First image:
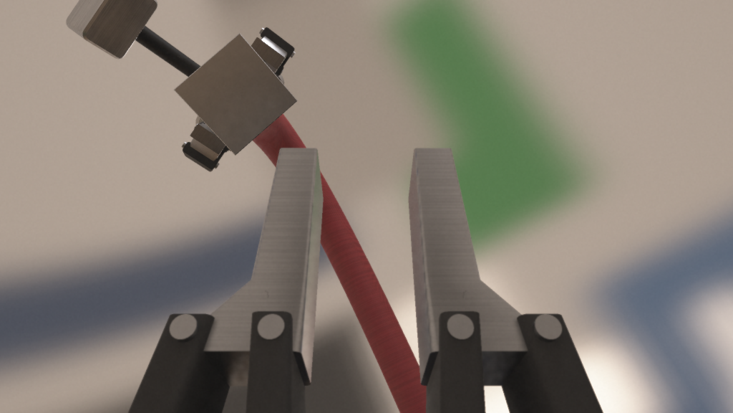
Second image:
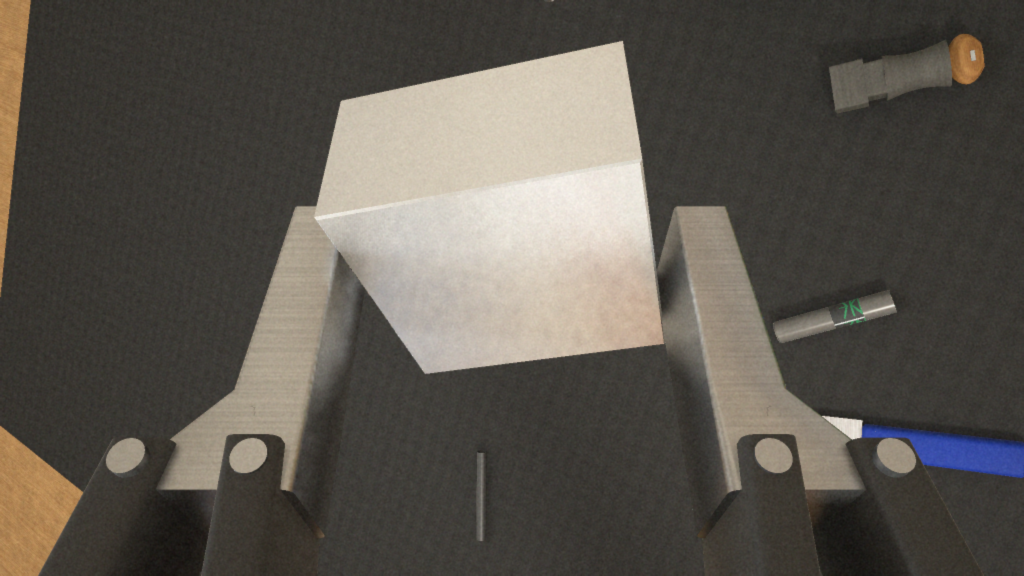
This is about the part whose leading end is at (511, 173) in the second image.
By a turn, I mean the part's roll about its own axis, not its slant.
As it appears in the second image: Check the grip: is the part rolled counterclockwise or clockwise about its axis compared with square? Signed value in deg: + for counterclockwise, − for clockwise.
14
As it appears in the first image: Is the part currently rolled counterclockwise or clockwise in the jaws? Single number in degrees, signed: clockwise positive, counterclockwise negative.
14
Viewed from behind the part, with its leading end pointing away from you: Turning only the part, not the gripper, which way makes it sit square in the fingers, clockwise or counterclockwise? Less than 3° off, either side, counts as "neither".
clockwise
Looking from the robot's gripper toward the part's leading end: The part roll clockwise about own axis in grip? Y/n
no
